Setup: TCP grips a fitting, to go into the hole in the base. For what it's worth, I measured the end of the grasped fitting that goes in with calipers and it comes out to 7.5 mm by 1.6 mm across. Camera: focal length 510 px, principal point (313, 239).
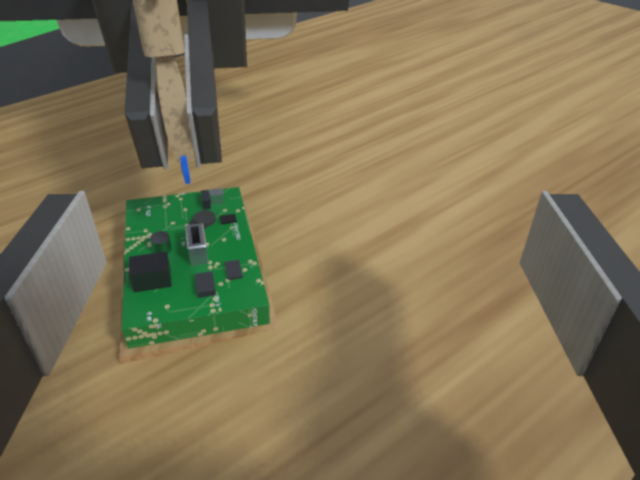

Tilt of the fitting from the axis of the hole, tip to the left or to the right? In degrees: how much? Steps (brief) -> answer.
Tip at (186, 179)
30 mm back along its center line: (166, 68)
If it were straight, that would be at (170, 74)
The difference has a component of 3.0 px to the left
At about 4.24 px/mm, that's 3.0 / 4.24 = 0.7 mm
Its tail end leans asin(0.7 / 30) = 1° that way, so its tip points to the right
So: Right, 1°
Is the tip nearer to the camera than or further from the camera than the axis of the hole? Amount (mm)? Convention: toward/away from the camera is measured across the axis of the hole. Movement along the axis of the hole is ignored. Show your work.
Tip at (186, 179), hole at (195, 234)
Gap along the axis ≈ 20.9 mm
Pushed straight in, it lands at (195, 237)
Its miss has a component of 2.6 px nearer to the camera
Scale that way ≈ 2.07 px/mm
Offset = 2.6 / 2.07 = 1.3 mm
So: Nearer, 1.3 mm
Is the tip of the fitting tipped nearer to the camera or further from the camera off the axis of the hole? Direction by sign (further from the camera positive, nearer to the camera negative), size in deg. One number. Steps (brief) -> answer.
If it were straight, the fitting would be seen about 57° from end-on
It's seen about 67° from end-on
Its tail end leans 67 - 57 = 10° further from the camera, so its tip points nearer to the camera
So: -10
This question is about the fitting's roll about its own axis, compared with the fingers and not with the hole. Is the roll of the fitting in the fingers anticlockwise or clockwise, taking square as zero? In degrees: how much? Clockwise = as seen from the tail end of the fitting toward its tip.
Anticlockwise, 9°
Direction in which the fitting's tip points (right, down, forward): [0.04, 0.85, 0.52]
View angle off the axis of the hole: 51°
